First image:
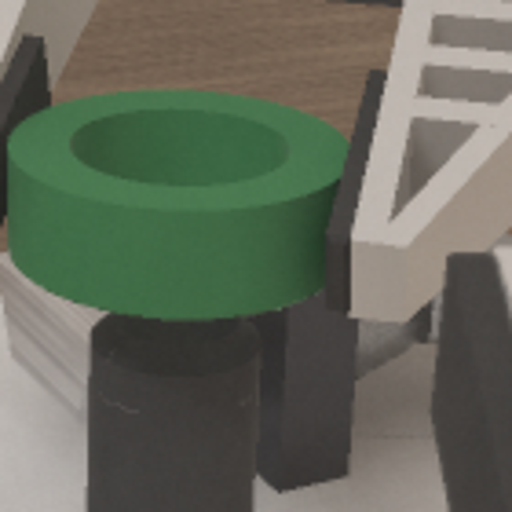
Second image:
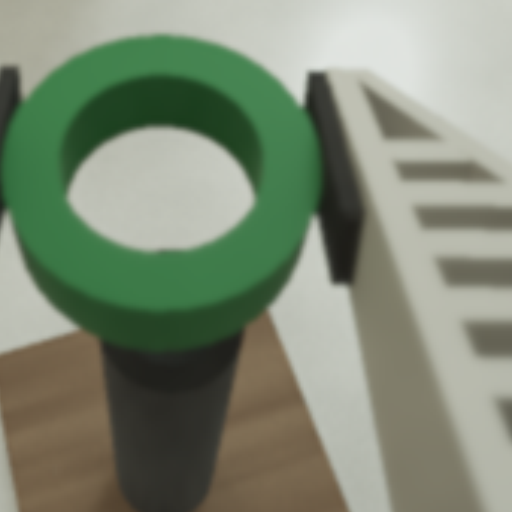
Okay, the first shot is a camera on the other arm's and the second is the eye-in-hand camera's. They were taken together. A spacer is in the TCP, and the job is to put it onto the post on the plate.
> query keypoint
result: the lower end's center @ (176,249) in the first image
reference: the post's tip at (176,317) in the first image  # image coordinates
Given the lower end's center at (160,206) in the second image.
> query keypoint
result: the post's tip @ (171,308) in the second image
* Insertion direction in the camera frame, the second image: [-0.01, 0.63, 0.78]
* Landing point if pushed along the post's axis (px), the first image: (173,349)
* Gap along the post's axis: 9.0 mm
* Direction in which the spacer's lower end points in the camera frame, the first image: [-0.02, 0.93, 0.37]
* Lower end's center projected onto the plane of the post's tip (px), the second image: (160,249)
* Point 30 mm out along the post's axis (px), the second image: (178,142)
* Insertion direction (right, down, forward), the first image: [-0.02, 0.93, 0.37]
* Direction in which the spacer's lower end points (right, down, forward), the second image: [-0.01, 0.63, 0.78]
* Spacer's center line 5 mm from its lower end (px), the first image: (178,192)

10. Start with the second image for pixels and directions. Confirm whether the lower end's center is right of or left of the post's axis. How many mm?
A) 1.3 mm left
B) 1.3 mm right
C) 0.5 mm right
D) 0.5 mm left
A

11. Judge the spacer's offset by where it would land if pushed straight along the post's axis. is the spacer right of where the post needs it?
no

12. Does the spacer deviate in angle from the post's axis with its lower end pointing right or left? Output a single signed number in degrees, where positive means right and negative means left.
0.0
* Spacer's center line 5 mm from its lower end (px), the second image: (161,179)

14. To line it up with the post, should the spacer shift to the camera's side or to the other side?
the camera's side

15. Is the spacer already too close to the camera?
No

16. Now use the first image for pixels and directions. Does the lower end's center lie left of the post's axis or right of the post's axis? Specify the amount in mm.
0.2 mm left
